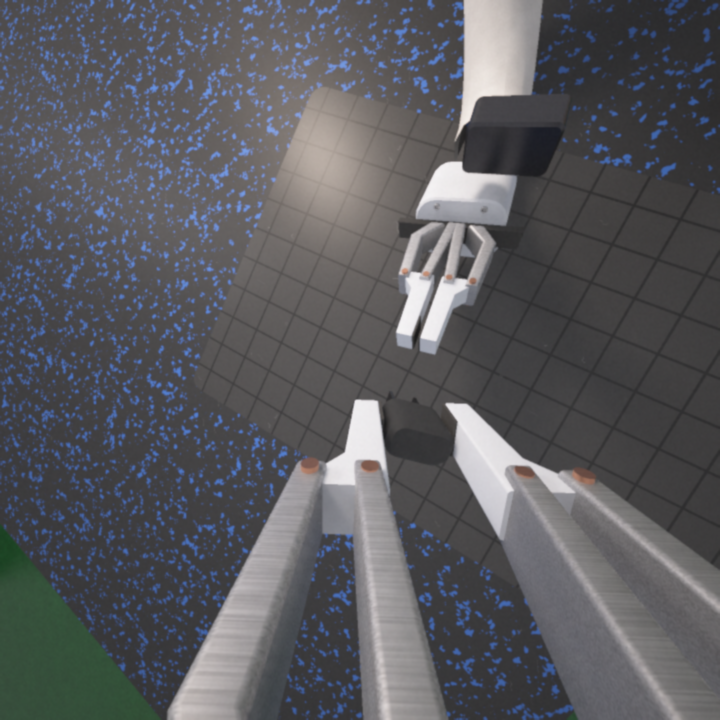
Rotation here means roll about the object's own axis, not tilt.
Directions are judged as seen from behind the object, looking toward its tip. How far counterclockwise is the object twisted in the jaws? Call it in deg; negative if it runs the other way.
-14.8

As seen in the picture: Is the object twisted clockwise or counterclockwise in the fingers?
clockwise
